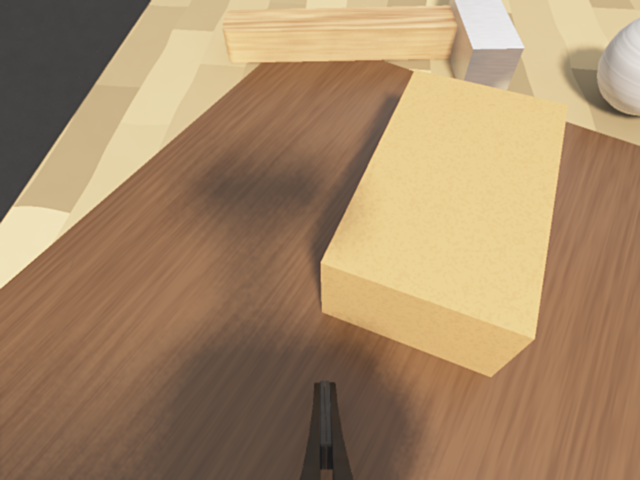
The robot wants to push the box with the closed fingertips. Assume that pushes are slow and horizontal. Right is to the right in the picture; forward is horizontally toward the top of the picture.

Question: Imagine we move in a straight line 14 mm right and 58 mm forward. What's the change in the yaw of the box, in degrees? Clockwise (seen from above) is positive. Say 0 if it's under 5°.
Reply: 11

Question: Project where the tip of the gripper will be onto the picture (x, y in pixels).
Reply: (355, 258)

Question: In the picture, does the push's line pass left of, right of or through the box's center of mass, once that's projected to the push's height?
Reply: Left of it
